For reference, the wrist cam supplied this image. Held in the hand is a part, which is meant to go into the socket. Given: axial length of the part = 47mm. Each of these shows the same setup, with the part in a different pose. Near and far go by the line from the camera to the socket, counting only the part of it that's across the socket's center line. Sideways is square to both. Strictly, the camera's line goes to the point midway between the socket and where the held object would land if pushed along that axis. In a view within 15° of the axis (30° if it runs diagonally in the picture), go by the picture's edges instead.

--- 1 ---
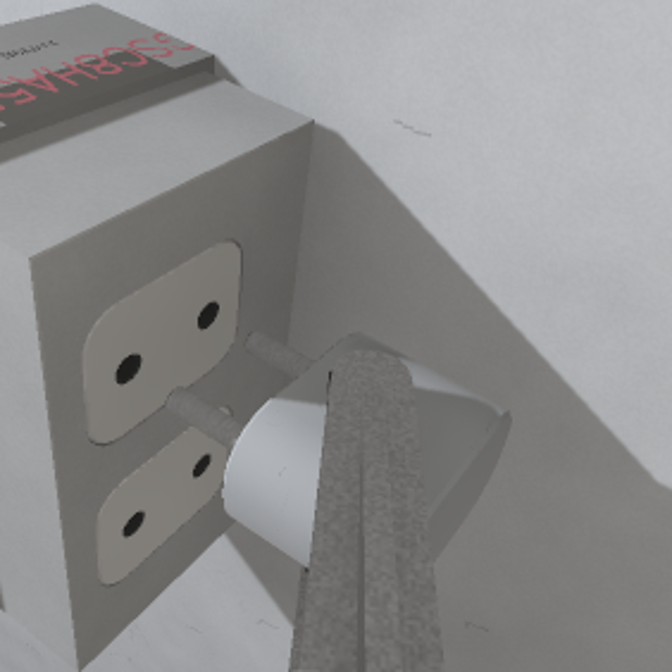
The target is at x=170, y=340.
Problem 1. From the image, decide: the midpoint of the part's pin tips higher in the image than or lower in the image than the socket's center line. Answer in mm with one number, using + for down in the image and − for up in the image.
0.0
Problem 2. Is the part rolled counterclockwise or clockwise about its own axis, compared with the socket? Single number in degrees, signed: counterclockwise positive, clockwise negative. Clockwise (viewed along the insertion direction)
0
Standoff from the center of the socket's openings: 9.7 mm

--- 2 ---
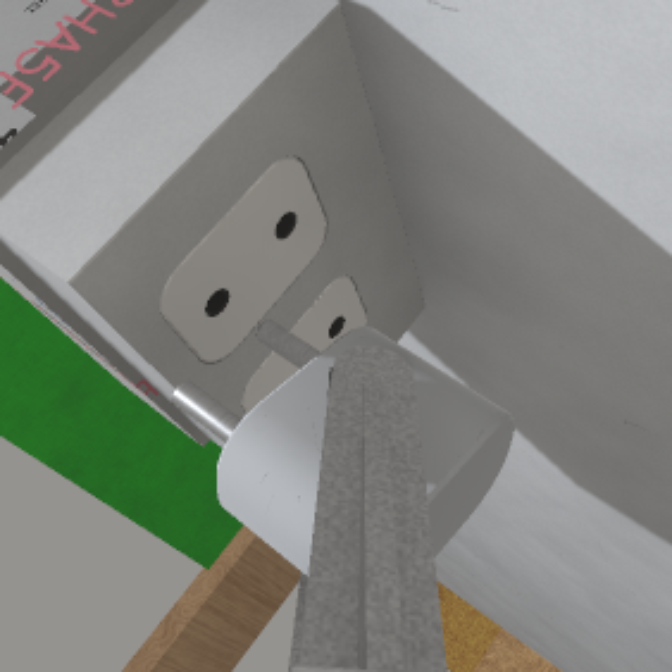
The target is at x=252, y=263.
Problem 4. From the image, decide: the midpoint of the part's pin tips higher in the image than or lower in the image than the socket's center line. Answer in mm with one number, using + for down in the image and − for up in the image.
16.5
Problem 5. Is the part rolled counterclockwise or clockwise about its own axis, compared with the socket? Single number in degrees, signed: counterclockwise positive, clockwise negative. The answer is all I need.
-22
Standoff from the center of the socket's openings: 8.4 mm

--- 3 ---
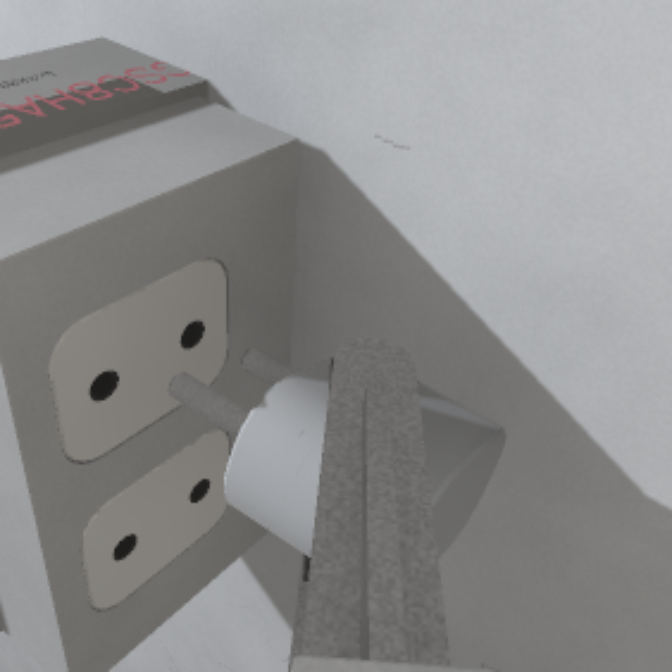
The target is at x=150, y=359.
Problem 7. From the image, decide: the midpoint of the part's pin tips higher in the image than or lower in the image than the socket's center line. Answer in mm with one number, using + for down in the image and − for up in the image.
-4.2
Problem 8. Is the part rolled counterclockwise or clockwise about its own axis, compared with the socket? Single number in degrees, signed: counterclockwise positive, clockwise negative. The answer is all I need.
-20
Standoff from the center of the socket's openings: 11.0 mm

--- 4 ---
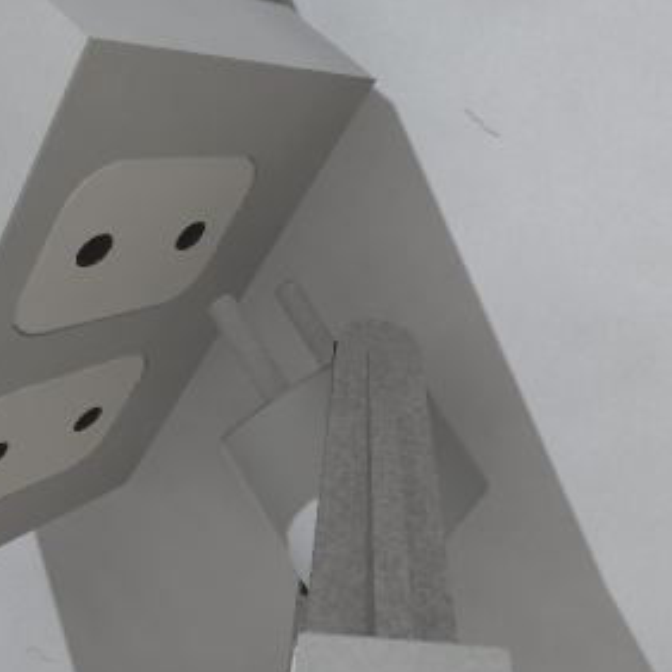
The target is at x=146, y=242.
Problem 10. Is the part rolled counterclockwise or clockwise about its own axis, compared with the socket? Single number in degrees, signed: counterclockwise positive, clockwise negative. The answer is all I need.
-4
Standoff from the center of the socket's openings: 9.8 mm

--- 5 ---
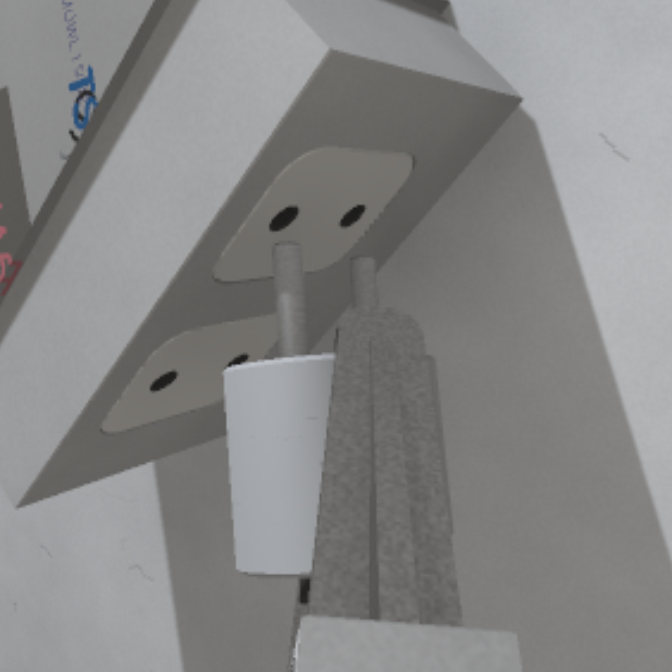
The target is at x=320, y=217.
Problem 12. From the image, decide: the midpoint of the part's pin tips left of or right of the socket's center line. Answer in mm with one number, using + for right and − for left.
-2.7
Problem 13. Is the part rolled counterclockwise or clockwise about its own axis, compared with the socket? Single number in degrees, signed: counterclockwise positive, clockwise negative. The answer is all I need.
-2
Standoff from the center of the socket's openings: 7.1 mm
